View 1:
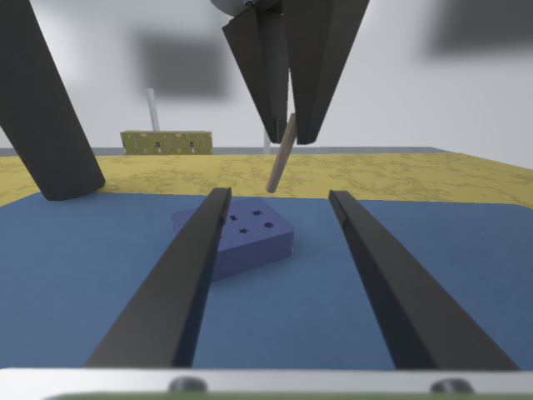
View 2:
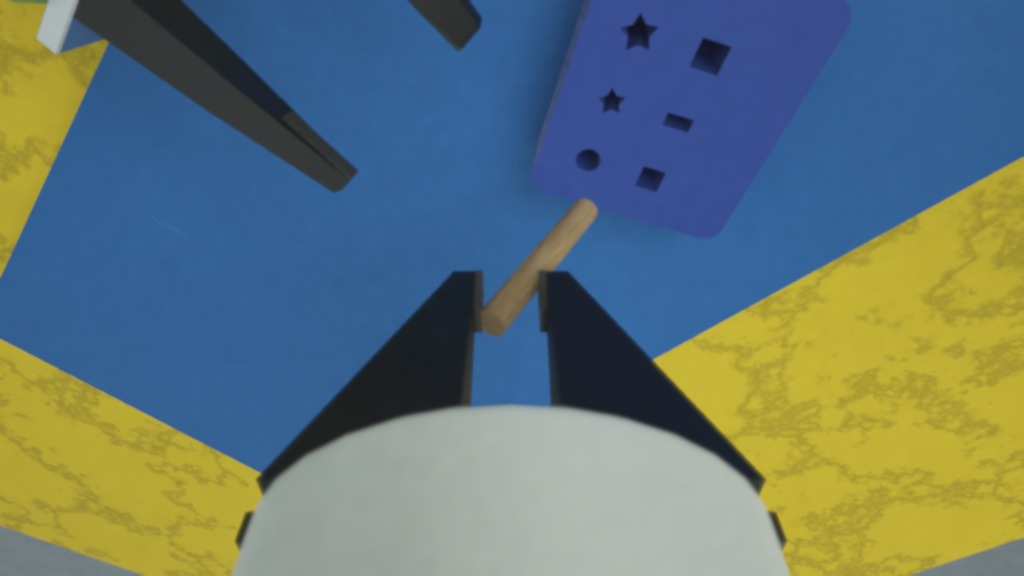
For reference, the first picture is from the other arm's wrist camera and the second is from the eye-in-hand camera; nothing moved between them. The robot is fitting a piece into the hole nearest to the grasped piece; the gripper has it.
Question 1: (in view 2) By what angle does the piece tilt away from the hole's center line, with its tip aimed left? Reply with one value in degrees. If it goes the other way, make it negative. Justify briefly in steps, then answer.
Tip at [585, 210]
50 mm back along its center line: [502, 309]
If it were straight, that would be at [580, 328]
The difference has a component of 79.2 px left
At about 4.21 px/mm, that's 79.2 / 4.21 = 18.8 mm
Its tail end leans asin(18.8 / 50) = 22° that way, so its tip points right
Answer: -22
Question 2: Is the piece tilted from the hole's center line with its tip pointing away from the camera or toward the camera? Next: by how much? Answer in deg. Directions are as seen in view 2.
away, 2°
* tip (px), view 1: [270, 189]
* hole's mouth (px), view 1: [268, 224]
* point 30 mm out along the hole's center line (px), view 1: [270, 189]
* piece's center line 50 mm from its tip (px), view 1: [293, 125]
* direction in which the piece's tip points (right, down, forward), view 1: [-0.26, 0.72, 0.64]
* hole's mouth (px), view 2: [588, 160]
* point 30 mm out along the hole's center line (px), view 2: [586, 211]
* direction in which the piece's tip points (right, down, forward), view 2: [0.48, -0.56, 0.67]
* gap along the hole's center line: 29.5 mm
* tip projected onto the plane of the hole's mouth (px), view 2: [587, 160]
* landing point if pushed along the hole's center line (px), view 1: [269, 224]
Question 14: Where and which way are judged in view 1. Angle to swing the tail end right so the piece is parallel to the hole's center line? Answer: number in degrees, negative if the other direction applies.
-14
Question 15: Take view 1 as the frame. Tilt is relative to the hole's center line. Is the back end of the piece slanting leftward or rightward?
It slants rightward.
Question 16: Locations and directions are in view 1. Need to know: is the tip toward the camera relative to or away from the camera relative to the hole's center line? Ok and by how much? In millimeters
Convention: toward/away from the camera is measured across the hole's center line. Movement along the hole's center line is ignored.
toward, 0.2 mm
